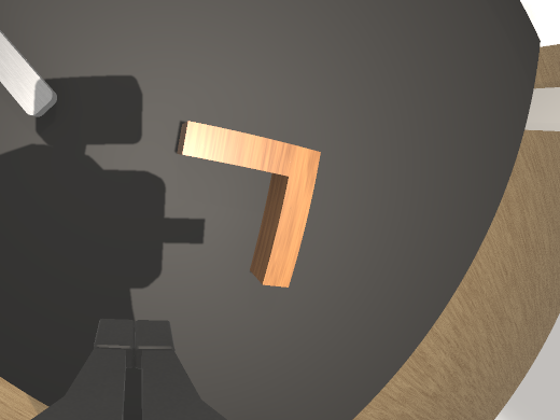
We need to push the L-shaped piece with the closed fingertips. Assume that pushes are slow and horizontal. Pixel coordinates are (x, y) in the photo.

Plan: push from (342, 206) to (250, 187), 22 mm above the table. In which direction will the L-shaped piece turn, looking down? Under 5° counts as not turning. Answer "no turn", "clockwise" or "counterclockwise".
no turn
